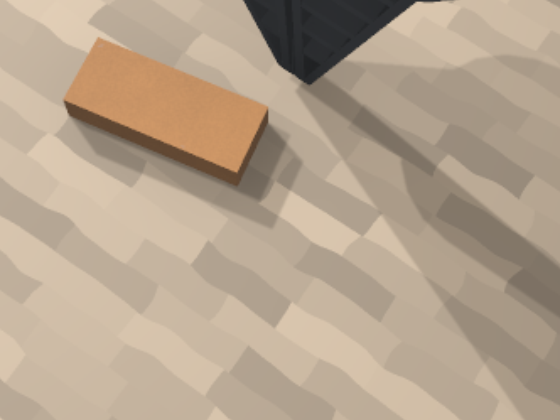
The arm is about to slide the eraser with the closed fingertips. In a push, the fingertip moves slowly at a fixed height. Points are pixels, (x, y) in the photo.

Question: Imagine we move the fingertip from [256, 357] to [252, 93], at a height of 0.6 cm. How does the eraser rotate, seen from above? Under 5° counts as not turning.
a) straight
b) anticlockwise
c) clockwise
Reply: b
